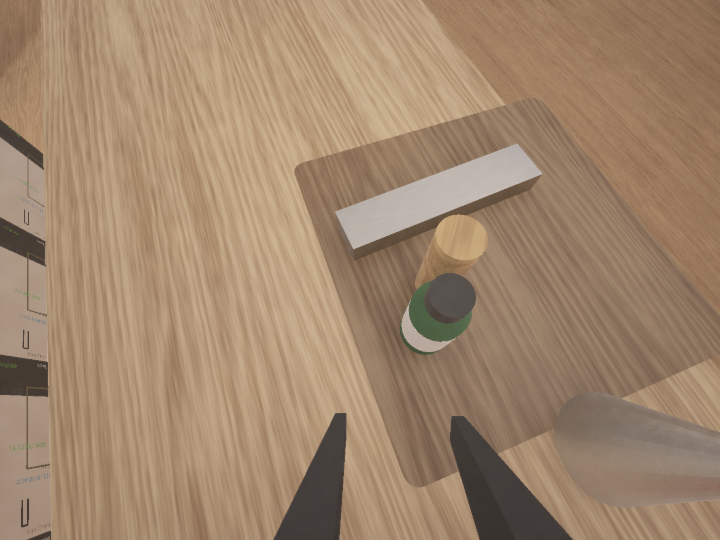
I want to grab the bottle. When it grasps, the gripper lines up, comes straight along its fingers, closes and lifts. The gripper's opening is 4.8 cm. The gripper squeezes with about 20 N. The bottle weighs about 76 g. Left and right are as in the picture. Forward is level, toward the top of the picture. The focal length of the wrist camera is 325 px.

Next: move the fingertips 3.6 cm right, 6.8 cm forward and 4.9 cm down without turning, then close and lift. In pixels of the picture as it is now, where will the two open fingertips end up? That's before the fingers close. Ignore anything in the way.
[403, 311] and [473, 312]

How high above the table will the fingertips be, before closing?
6.1 cm

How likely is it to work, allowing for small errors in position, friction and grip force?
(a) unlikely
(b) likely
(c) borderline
b

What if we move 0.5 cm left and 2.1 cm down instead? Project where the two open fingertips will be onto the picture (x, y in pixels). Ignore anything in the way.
[338, 422] and [430, 425]

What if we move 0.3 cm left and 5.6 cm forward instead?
[343, 307] and [433, 309]

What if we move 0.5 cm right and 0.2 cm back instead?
[356, 429] and [461, 431]

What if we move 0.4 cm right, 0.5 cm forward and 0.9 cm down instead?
[355, 413] and [453, 415]

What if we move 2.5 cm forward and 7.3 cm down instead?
[351, 380] and [420, 382]

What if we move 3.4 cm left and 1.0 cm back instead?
[270, 449] and [376, 452]

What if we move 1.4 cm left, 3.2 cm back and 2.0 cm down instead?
[318, 496] and [418, 499]
